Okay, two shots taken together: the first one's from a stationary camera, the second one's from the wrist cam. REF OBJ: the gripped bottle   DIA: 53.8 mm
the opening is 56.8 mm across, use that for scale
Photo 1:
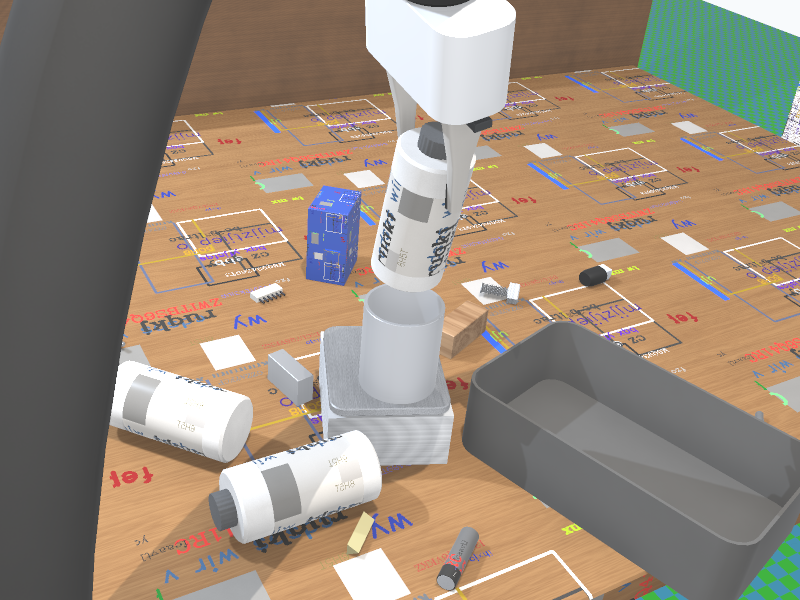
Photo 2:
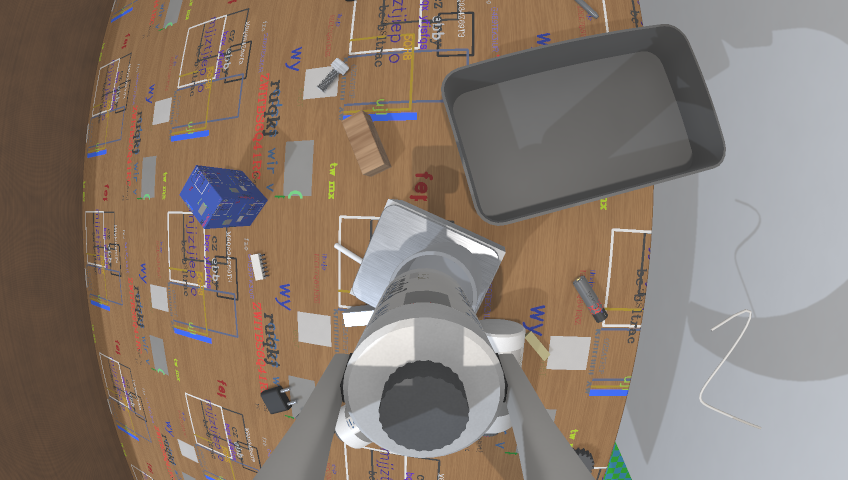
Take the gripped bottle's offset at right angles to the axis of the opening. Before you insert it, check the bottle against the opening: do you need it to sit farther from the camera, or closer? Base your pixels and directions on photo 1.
Farther
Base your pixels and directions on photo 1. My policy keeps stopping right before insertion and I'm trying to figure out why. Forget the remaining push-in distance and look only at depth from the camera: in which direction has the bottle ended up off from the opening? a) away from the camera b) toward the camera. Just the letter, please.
b
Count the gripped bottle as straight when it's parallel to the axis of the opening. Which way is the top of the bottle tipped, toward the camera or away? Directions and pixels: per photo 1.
toward
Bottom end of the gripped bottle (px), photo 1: [406, 269]
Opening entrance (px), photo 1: [404, 303]
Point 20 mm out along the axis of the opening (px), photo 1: [407, 281]
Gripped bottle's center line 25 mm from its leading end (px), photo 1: [412, 243]
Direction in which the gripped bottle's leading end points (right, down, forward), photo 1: [-0.19, 0.72, 0.66]
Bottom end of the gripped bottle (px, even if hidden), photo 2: [423, 311]
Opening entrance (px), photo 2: [431, 296]
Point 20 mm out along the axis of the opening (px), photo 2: [425, 303]
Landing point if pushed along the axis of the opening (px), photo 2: [433, 299]
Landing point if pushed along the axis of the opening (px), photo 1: [402, 305]
